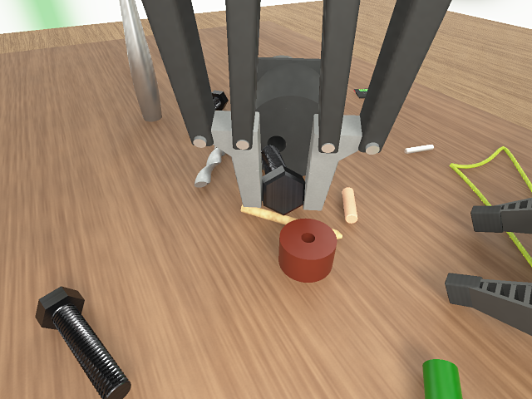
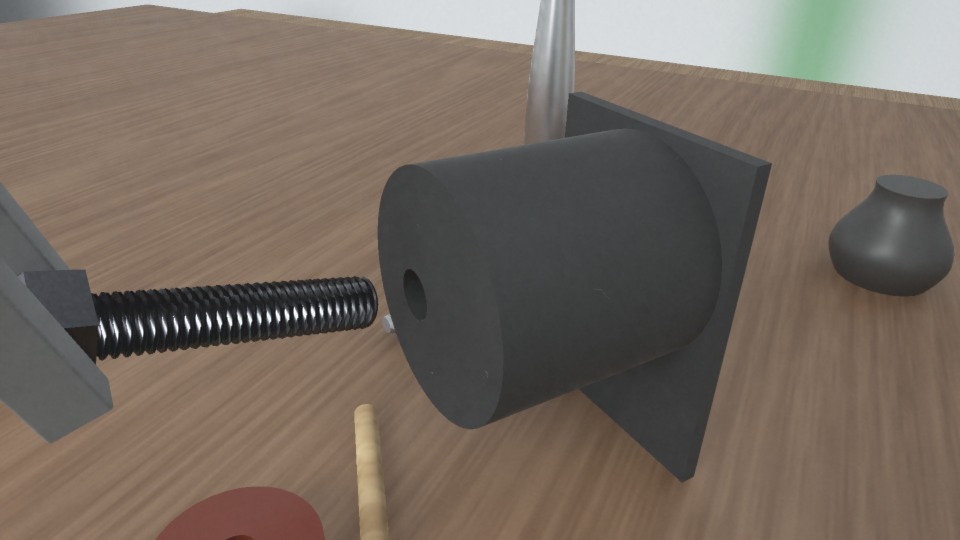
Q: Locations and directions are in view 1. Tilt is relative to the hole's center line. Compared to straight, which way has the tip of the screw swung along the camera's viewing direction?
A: Away from the camera
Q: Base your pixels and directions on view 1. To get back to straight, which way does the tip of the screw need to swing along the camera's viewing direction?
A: Toward the camera
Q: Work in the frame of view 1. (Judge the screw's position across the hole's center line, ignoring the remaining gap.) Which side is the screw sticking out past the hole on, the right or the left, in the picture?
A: left
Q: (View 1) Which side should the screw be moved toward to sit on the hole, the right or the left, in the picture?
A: right
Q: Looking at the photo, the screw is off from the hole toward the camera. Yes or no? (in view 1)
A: No
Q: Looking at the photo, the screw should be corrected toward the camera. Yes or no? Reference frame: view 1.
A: Yes
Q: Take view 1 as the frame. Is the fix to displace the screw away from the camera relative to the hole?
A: No
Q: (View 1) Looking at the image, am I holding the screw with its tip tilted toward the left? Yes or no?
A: Yes
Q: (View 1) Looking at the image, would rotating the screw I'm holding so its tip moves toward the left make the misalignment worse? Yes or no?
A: Yes
